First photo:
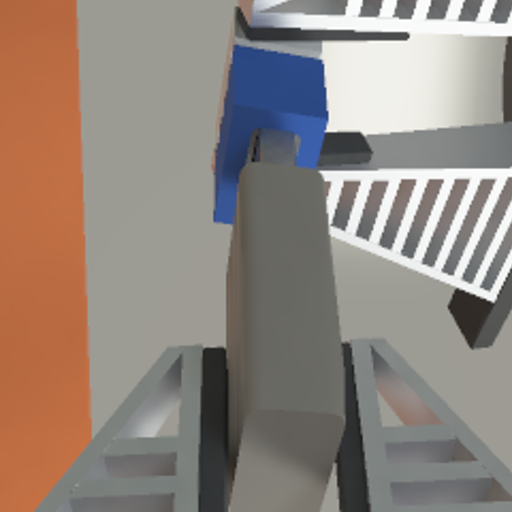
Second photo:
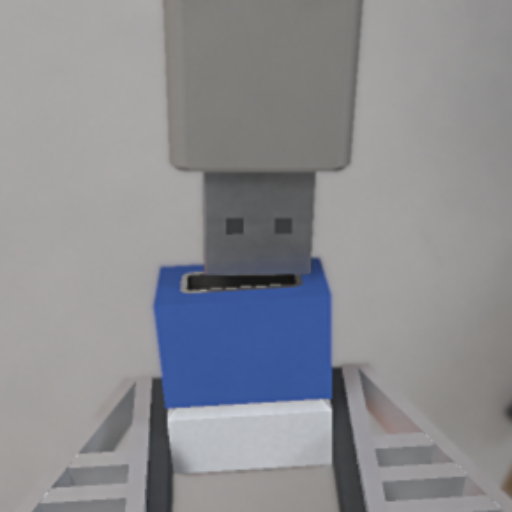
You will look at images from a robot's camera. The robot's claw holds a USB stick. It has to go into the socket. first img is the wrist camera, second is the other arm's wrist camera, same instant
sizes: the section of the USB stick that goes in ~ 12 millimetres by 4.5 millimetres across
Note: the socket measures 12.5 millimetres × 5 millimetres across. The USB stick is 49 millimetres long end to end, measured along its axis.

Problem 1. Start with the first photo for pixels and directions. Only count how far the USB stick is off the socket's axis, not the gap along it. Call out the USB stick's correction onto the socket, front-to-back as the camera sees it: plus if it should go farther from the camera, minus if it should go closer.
+1.8 mm

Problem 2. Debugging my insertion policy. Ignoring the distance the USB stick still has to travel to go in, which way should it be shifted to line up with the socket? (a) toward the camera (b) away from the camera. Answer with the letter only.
b

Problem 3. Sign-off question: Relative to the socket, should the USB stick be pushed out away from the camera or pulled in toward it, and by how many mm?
Out away from the camera, 1.8 mm

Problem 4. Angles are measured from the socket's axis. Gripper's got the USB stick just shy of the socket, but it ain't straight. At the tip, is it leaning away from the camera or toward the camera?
Away

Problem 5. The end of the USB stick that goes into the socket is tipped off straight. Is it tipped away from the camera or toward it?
away

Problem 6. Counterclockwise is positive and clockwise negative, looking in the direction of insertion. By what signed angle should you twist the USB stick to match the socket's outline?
-2°

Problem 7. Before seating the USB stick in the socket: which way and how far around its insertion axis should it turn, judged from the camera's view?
clockwise 2°

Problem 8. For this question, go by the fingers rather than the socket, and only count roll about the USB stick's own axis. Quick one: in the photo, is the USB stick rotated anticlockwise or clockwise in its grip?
It's rotated clockwise in its grip.
